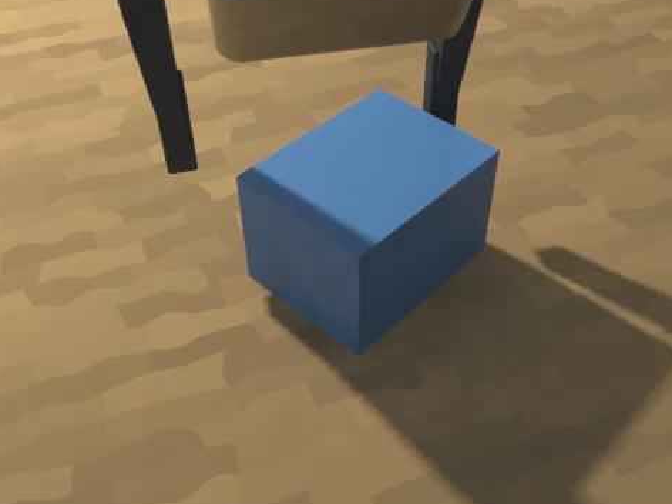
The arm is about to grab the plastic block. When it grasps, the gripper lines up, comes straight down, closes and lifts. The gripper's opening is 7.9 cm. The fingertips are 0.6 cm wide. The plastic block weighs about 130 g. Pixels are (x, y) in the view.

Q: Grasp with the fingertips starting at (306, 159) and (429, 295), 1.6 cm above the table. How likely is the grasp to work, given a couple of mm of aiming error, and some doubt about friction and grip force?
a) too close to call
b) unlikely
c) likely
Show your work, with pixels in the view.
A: Way in: clear.
The fingers overlap it by 2.8 cm from their tips.
Width at the pads: 5.4 cm
Once gripped, the pads press on it about 15° from head-on.
Weight: about 130 g
Center of mass: (369, 215), 0.1 cm horizontally from the middle of where it's gripped
The pads can hold that.
Answer: c
